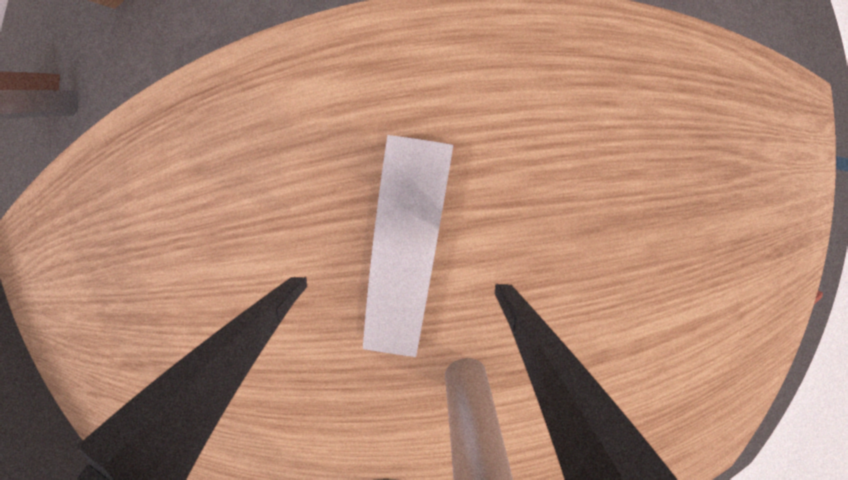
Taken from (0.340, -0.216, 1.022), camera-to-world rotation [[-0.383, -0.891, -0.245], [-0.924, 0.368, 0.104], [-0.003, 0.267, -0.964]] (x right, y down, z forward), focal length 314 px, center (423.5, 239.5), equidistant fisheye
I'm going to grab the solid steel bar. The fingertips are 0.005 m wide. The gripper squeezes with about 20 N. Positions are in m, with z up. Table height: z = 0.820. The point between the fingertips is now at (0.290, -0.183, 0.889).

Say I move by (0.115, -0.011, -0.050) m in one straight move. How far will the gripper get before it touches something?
All the way
